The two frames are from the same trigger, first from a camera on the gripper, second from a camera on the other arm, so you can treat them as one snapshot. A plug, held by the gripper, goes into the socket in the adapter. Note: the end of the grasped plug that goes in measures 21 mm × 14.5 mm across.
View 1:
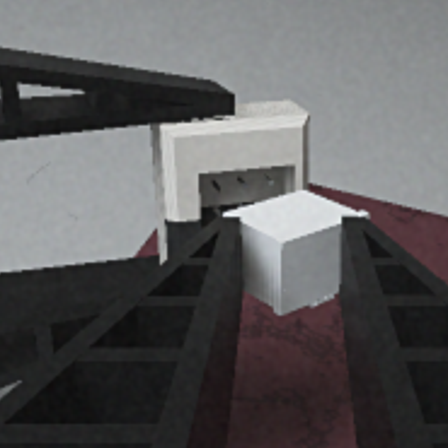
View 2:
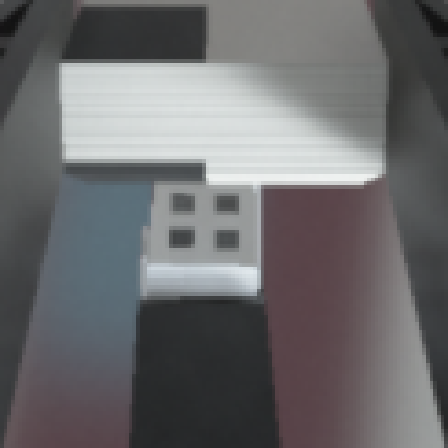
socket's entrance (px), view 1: x=248, y=202
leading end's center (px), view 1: x=263, y=233
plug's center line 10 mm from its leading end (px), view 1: x=295, y=248
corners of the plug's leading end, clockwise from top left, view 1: x=222, y=212, x=302, y=189, x=300, y=251, x=223, y=278
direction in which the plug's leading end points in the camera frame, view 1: [-0.65, -0.33, 0.69]
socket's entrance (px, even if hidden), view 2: x=229, y=131
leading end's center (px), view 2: x=205, y=203
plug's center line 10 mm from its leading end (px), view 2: x=203, y=250
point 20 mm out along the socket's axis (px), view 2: x=229, y=266
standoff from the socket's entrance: 10.7 mm
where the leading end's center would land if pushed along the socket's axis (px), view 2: x=204, y=130
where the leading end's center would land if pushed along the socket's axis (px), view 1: x=249, y=216
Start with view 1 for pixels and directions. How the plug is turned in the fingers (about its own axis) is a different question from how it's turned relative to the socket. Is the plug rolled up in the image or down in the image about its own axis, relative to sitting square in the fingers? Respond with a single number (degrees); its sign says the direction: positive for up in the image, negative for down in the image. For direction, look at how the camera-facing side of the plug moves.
1.7
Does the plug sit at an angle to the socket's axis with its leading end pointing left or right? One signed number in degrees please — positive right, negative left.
-22.9
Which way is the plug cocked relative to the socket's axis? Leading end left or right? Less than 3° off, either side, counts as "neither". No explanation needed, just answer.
left
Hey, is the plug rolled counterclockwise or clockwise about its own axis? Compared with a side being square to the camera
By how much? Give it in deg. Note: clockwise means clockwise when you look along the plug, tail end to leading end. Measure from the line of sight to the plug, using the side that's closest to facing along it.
34.4° counterclockwise
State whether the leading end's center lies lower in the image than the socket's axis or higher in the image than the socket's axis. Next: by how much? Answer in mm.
3.3 mm lower
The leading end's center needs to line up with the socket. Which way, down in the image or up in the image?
up
